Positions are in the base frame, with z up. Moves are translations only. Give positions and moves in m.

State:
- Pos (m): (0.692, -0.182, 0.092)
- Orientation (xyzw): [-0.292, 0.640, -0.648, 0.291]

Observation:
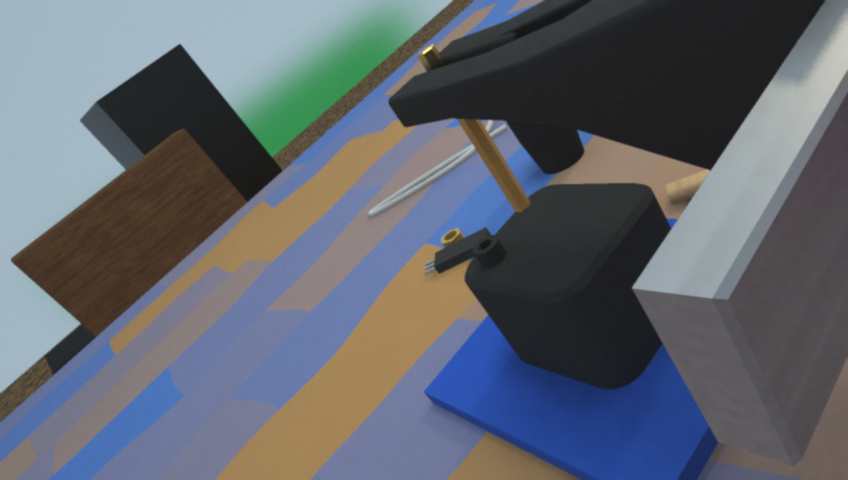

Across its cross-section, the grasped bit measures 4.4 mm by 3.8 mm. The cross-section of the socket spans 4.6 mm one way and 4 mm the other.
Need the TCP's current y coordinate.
-0.182
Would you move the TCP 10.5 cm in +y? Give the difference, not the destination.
(0.000, 0.105, 0.000)
